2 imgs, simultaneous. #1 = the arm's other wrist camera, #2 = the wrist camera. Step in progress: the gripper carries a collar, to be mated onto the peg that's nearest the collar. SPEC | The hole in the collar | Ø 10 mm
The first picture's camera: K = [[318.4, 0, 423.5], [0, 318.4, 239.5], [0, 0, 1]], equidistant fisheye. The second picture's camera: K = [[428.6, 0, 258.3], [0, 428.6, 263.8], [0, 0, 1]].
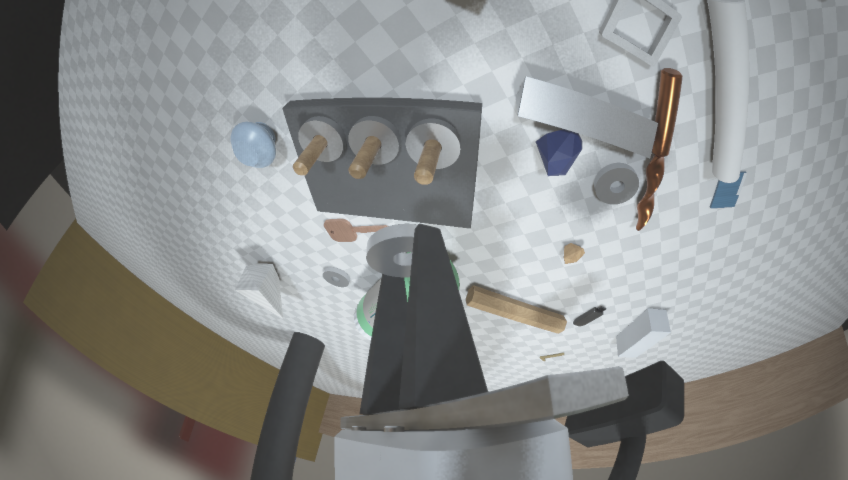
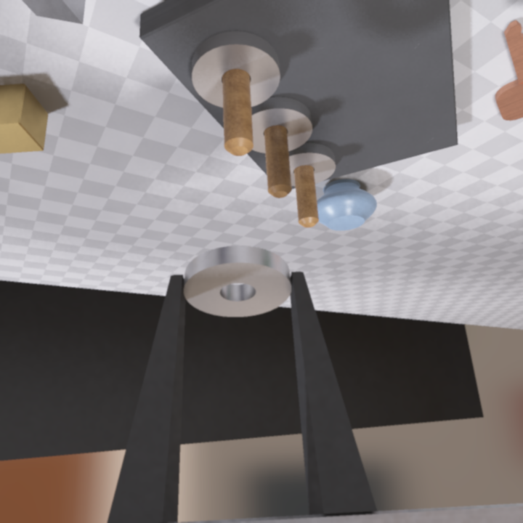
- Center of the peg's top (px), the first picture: (422, 179)
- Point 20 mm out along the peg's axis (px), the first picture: (413, 208)
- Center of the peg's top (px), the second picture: (239, 151)

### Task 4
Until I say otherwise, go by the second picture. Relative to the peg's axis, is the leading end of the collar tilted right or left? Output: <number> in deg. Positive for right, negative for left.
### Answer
0
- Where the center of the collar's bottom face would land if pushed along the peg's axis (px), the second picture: (233, 149)
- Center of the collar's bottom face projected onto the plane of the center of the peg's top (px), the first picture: (426, 177)
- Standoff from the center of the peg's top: 41.5 mm
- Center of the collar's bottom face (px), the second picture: (237, 275)

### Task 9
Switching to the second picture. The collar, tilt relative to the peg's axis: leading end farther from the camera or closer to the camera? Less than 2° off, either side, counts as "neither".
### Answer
Farther
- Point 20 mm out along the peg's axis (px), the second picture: (241, 208)
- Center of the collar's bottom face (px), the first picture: (405, 246)
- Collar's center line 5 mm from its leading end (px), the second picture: (237, 290)
